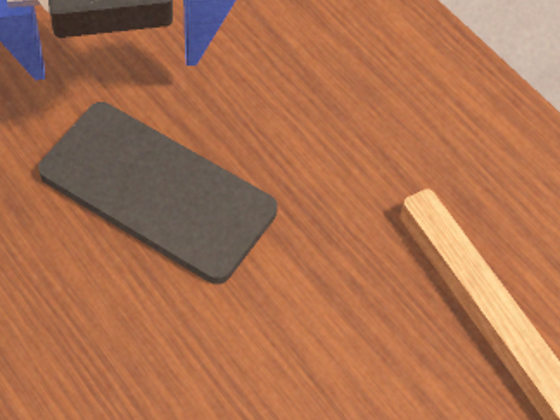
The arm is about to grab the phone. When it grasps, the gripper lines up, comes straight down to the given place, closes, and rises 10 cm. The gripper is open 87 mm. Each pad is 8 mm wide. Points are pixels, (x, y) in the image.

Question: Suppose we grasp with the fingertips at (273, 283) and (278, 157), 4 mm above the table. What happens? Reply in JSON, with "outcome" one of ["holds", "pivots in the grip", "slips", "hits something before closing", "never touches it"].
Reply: {"outcome": "slips"}
